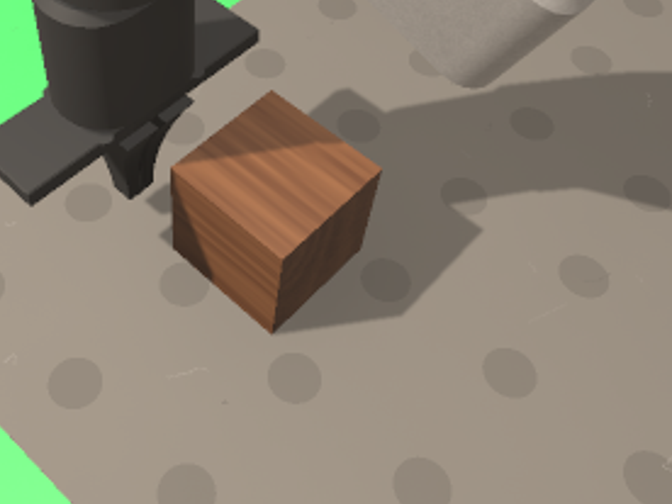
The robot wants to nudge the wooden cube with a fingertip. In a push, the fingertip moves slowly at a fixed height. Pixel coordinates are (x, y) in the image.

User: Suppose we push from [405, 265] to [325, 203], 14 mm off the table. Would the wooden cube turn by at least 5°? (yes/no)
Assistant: yes
